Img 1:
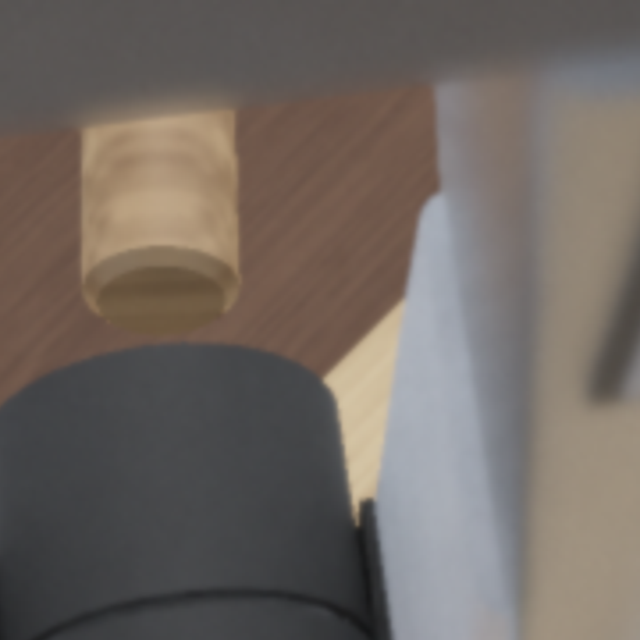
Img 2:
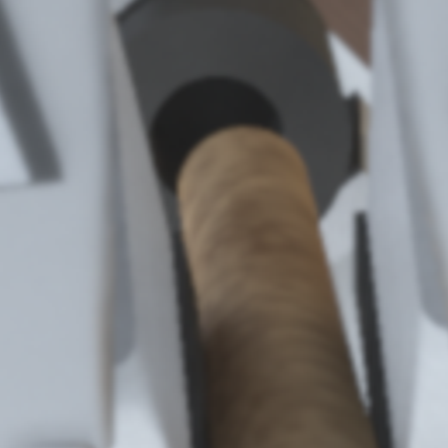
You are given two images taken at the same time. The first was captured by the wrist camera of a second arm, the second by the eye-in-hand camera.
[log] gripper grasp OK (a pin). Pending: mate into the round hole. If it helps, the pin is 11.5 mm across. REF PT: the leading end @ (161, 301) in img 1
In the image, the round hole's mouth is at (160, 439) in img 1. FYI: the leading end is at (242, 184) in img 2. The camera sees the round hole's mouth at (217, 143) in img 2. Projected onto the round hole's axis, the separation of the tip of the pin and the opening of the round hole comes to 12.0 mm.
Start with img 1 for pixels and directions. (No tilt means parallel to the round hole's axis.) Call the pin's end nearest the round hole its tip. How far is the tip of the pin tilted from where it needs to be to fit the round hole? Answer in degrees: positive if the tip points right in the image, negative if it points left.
-5°
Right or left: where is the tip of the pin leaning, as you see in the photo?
left
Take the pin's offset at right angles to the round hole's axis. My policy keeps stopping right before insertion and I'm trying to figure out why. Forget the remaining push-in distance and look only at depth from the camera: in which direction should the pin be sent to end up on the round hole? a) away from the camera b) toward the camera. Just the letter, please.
b
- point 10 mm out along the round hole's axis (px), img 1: (145, 314)
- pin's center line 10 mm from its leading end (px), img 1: (158, 182)
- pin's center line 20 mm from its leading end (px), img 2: (261, 284)
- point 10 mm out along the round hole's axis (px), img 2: (218, 178)
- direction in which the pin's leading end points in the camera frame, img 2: [-0.08, -0.55, 0.83]
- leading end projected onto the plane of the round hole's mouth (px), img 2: (239, 142)
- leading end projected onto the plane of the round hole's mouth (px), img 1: (179, 448)
